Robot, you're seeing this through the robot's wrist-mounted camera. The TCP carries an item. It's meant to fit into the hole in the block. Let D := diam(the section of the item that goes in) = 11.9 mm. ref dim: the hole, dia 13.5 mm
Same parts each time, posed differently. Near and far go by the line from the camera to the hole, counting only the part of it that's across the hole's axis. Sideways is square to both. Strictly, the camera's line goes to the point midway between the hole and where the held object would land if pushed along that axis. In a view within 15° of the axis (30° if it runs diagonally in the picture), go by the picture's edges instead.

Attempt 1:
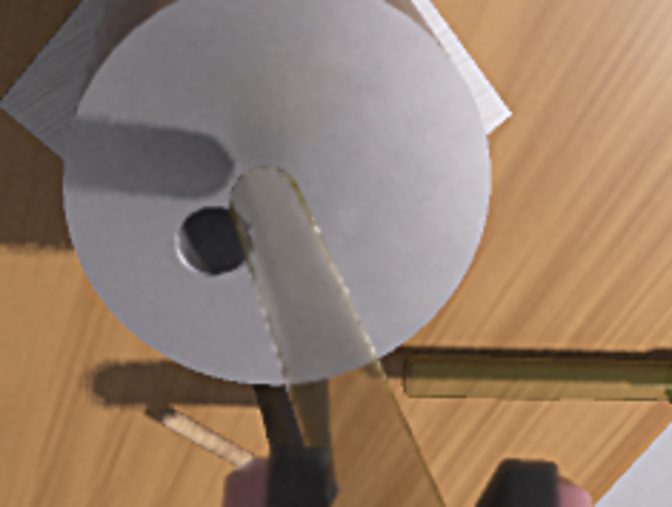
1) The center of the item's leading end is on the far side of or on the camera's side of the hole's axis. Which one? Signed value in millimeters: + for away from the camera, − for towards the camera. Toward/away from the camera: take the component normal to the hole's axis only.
-12.5
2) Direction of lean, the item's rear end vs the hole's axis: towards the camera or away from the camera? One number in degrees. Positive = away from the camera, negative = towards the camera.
1
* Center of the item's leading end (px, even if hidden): x=263, y=199
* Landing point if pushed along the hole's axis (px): x=260, y=173

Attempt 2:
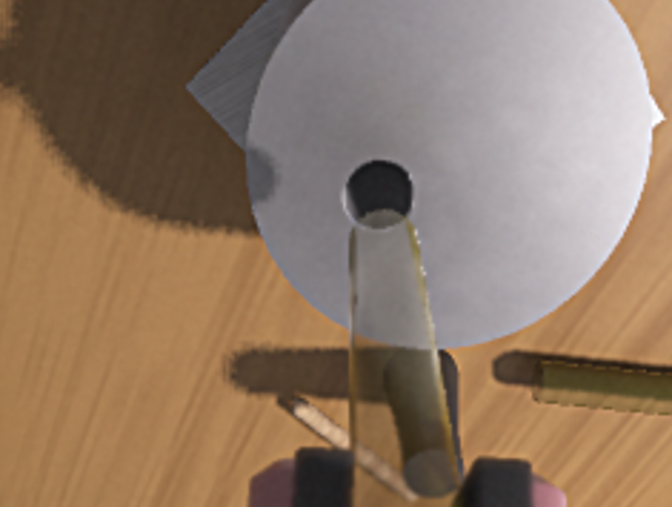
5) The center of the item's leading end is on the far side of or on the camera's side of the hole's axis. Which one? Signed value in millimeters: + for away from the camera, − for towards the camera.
0.0
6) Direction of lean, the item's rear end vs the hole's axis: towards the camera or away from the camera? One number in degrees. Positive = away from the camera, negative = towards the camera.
0
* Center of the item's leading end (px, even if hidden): x=382, y=241
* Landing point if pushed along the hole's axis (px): x=379, y=196

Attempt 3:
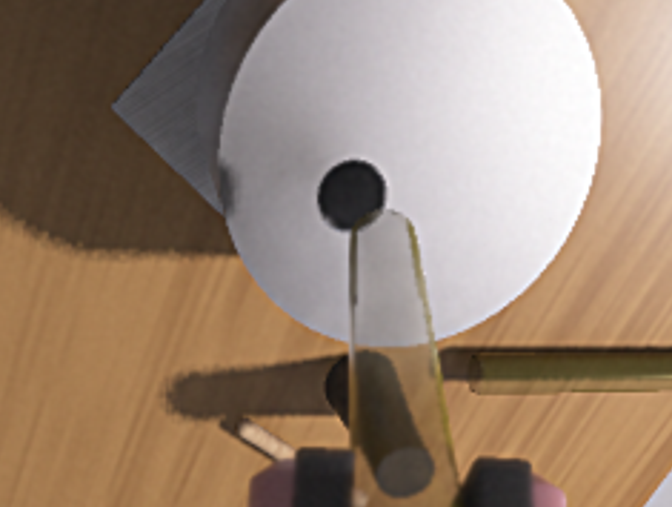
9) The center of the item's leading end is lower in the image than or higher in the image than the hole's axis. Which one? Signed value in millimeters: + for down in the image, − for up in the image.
0.5
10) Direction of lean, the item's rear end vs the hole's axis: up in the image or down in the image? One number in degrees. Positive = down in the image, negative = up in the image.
2
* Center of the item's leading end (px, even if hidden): x=382, y=241
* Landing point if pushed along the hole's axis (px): x=351, y=200

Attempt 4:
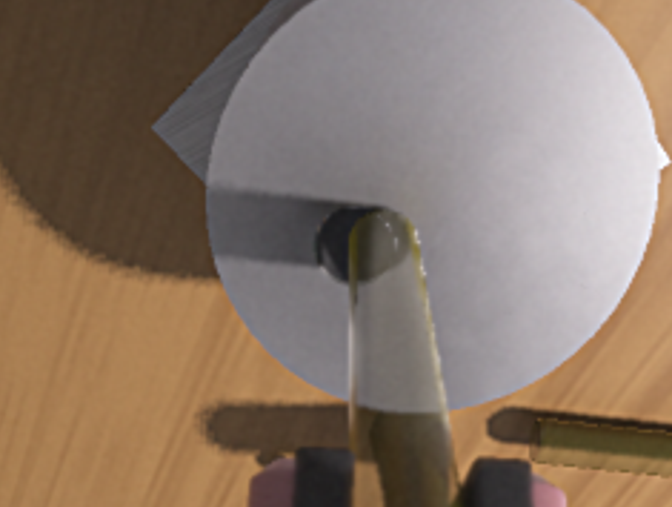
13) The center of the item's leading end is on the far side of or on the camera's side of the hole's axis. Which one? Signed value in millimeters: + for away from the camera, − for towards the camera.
-0.8
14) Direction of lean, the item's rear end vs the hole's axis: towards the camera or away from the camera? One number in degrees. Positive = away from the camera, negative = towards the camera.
2
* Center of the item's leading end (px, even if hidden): x=382, y=241
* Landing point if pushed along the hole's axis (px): x=382, y=241

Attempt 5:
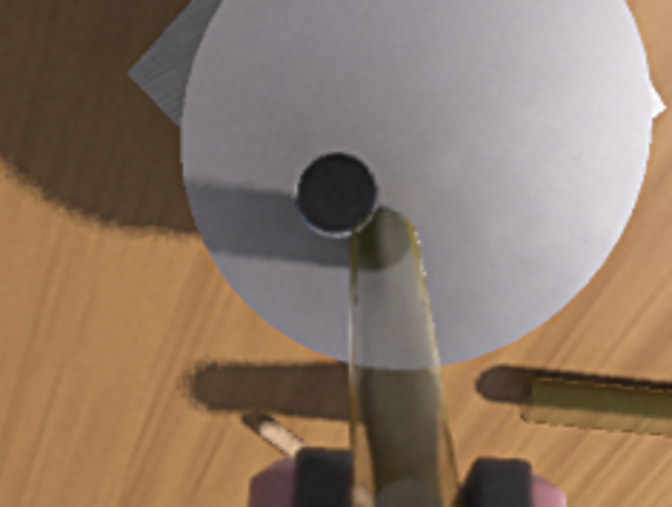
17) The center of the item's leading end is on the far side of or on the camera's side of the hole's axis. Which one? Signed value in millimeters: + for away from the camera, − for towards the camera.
8.2
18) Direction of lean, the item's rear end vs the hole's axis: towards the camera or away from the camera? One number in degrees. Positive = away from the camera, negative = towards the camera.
0
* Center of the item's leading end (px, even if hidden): x=382, y=241
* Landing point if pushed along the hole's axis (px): x=382, y=240

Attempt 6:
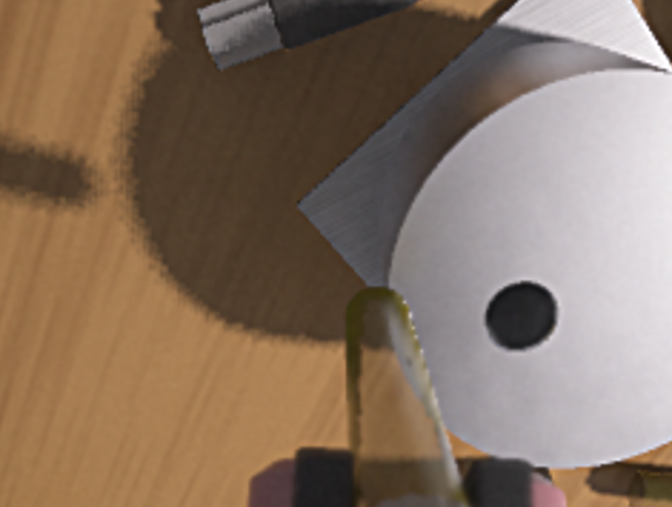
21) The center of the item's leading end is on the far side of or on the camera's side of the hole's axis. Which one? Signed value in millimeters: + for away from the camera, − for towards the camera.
-12.3
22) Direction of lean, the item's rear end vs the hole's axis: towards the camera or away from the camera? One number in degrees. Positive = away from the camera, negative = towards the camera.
-5
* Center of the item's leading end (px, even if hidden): x=376, y=317
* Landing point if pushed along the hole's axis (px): x=375, y=302

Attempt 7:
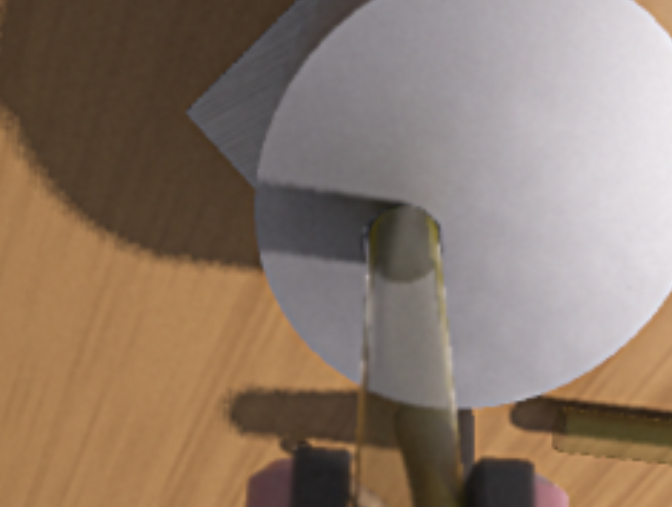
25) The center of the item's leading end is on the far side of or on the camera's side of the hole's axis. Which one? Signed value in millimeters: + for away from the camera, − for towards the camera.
-1.5
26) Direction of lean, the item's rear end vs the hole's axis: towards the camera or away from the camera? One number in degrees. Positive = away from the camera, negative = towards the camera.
0
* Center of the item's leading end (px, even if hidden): x=403, y=237
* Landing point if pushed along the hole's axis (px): x=403, y=236

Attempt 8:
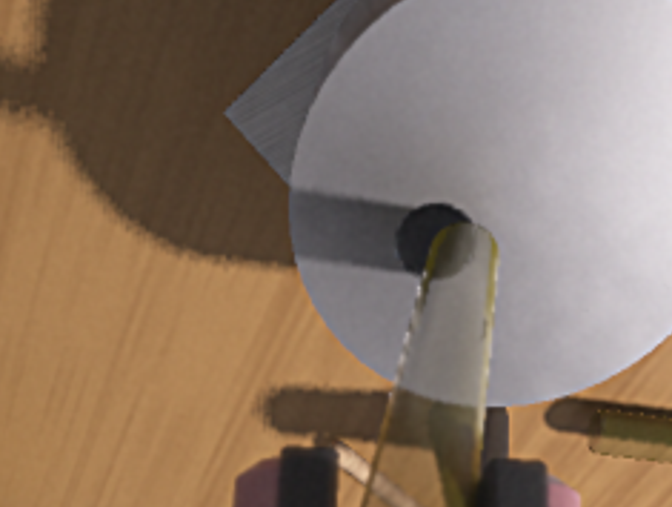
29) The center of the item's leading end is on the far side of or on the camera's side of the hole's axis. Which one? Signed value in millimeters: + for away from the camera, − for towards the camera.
2.2
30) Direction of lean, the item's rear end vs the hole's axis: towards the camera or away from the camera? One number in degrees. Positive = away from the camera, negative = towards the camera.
-3
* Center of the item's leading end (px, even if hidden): x=464, y=254
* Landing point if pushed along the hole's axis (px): x=463, y=249
